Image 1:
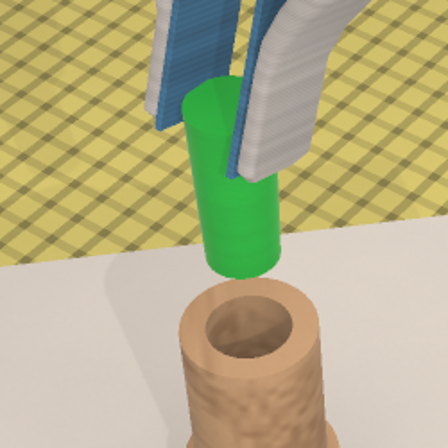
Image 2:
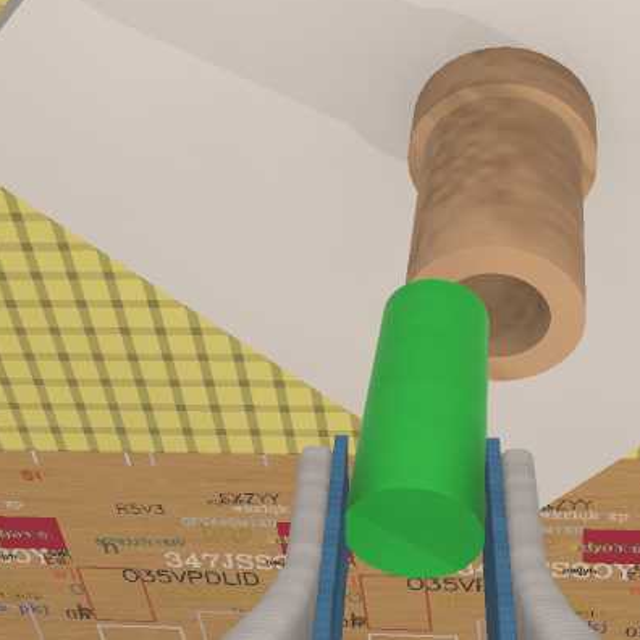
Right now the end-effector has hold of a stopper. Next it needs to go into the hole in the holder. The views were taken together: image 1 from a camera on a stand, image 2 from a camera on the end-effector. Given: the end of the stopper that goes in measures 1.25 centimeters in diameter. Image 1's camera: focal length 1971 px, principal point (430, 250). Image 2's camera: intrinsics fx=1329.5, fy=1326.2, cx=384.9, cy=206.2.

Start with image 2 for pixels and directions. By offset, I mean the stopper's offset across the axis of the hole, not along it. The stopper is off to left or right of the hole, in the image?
Left
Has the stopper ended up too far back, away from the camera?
No
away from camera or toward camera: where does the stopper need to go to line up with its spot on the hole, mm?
away from camera, 5.8 mm
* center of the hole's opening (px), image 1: (249, 326)
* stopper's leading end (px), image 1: (243, 252)
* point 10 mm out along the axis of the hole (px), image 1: (244, 280)
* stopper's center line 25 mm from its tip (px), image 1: (230, 128)
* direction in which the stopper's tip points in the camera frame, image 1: [0.01, 0.72, 0.70]
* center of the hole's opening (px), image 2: (493, 316)
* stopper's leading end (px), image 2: (435, 318)
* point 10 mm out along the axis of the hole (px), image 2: (490, 377)
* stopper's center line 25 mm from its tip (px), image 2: (417, 497)
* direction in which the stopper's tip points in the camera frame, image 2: [0.10, -0.62, 0.78]
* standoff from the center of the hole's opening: 0.0074 m
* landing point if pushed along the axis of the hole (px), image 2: (440, 274)
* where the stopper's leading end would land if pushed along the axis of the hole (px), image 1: (246, 286)
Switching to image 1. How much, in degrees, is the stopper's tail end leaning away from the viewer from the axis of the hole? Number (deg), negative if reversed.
0
